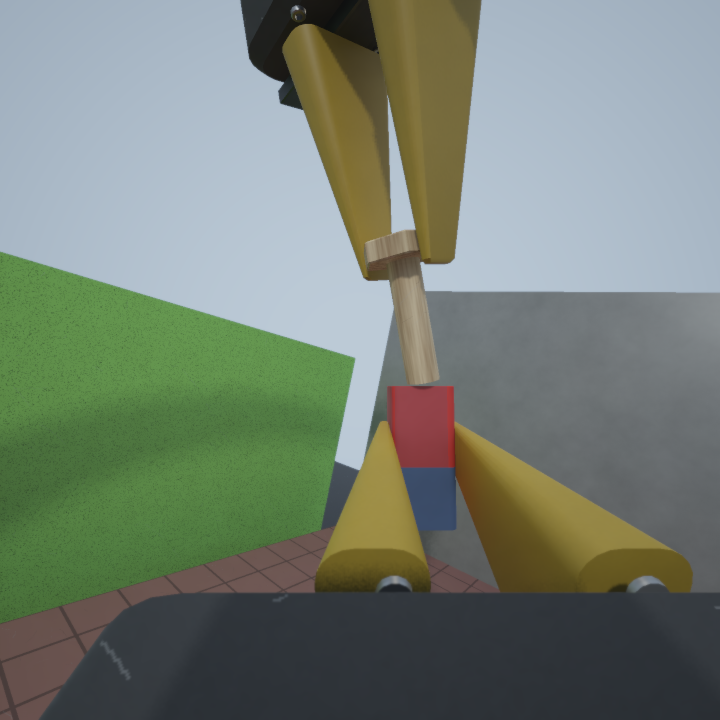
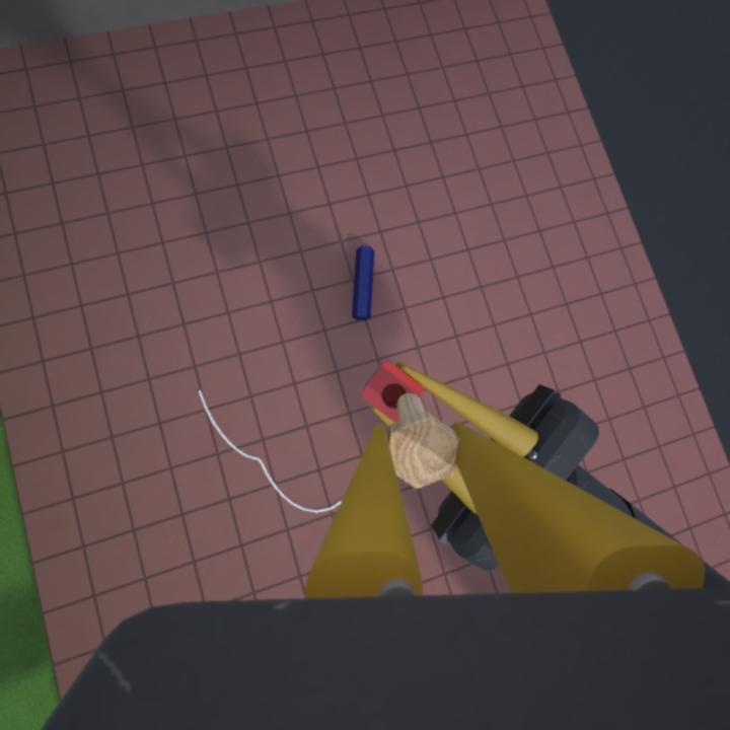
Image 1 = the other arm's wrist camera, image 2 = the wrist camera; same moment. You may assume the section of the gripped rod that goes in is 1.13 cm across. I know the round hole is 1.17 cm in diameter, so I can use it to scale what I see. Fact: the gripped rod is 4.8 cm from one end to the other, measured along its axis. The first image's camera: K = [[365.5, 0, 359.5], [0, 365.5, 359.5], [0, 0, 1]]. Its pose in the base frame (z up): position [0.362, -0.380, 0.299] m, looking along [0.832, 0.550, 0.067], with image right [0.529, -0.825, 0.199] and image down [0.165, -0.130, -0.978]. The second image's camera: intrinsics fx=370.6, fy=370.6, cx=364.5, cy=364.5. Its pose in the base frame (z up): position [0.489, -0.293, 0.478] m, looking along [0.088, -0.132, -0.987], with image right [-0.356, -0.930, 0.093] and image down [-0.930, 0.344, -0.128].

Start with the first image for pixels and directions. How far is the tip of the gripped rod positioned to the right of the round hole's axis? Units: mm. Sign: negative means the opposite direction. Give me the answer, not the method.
2.3
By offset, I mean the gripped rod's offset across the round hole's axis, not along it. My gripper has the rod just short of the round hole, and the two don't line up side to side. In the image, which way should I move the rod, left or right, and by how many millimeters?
Left, 2.3 mm
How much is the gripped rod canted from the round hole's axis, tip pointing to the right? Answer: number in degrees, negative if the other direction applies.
9
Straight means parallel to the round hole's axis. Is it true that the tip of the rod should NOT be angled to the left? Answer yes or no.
no
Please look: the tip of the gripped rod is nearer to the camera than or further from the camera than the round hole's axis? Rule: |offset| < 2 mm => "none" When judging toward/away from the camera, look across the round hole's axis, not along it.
nearer
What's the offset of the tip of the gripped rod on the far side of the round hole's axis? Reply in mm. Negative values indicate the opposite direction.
-7.7
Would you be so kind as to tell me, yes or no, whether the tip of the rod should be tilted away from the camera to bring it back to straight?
No
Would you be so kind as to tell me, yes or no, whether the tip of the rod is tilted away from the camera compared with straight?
Yes
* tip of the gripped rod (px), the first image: (423, 380)
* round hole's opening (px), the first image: (416, 385)
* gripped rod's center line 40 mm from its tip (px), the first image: (403, 265)
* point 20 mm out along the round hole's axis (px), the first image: (416, 331)
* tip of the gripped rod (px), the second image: (409, 404)
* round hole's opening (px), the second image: (394, 395)
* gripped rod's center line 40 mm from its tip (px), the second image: (419, 443)
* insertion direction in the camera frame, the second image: [0.03, -0.03, 1.00]
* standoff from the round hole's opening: 1.7 mm
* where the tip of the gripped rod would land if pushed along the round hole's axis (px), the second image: (408, 404)
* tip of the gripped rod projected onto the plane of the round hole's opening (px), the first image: (423, 385)
